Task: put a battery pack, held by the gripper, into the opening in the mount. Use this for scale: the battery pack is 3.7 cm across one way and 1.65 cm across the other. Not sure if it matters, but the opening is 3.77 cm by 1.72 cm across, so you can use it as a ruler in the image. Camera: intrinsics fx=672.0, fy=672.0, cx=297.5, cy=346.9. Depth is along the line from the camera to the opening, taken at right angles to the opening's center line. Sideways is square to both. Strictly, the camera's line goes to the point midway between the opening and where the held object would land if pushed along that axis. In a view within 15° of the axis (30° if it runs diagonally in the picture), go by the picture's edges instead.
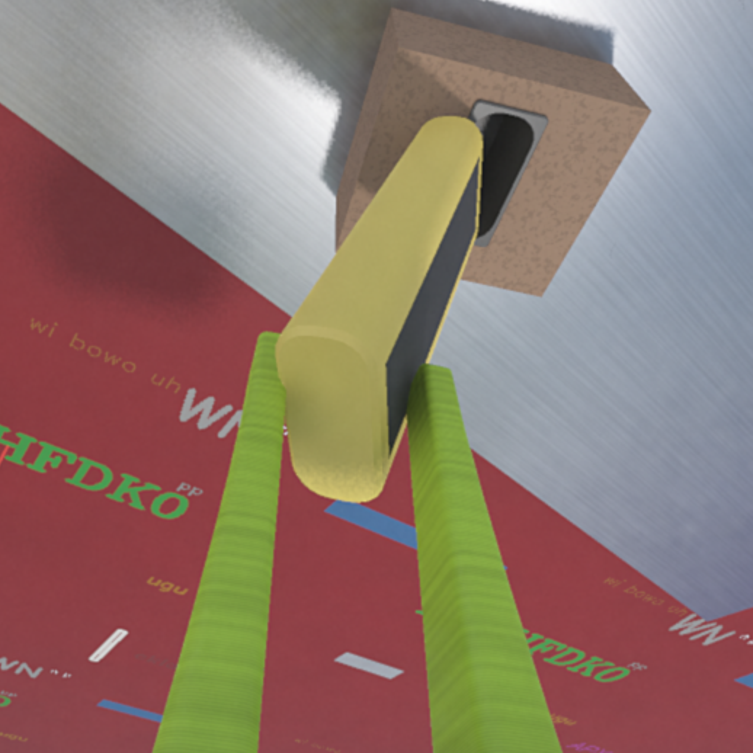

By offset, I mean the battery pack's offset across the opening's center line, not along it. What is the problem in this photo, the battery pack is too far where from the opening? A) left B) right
A
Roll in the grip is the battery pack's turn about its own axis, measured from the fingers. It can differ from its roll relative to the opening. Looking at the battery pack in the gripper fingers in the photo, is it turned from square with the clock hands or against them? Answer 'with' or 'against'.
against
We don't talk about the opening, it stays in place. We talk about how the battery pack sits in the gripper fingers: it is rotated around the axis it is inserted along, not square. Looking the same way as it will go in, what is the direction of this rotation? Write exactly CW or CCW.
CCW
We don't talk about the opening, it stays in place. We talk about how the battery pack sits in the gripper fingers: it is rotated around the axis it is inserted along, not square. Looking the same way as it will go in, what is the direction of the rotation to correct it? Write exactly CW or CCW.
CW
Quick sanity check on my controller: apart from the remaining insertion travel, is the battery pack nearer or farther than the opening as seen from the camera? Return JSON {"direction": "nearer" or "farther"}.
{"direction": "nearer"}
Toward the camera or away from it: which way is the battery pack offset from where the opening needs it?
Toward
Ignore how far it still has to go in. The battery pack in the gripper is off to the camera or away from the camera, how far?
To the camera, 4 mm.
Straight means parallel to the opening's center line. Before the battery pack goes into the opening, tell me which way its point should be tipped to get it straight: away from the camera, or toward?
Toward
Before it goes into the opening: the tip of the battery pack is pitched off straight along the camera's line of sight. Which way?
Away from the lens
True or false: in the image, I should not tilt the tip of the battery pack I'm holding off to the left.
False
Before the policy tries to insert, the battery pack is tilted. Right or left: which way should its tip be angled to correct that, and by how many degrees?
Left, 16 degrees
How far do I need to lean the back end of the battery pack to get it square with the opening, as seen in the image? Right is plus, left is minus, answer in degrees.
16°
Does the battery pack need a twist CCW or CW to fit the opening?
It needs a 20° twist CW.
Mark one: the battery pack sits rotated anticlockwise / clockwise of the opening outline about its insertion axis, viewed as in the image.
anticlockwise
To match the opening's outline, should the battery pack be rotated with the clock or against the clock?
with
